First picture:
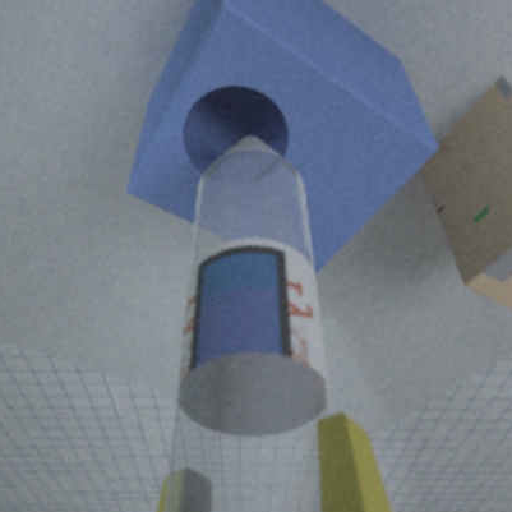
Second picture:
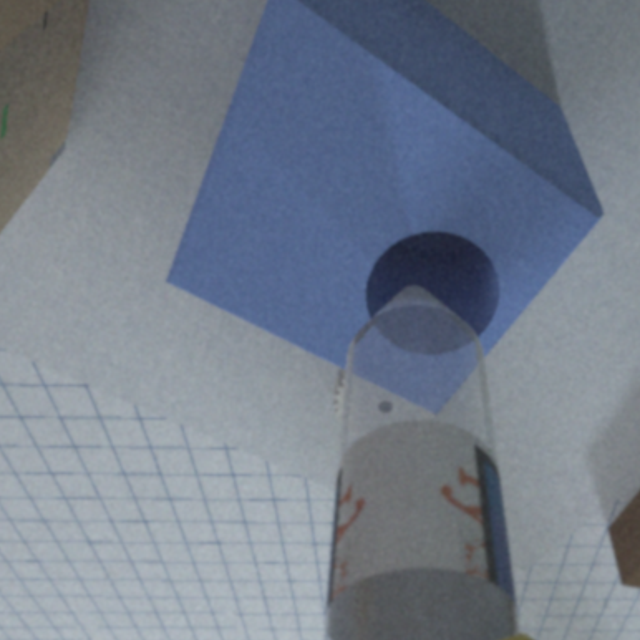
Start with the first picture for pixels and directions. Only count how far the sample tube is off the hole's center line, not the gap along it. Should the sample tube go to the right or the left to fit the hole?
It should go to the left.
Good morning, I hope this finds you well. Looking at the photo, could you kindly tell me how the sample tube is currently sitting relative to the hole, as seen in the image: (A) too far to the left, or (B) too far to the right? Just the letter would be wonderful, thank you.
B
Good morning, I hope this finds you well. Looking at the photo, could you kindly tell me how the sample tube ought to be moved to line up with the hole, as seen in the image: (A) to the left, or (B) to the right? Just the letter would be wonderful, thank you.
A
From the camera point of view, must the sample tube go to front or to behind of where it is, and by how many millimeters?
To front, 1 mm
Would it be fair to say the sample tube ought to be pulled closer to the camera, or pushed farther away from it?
pulled
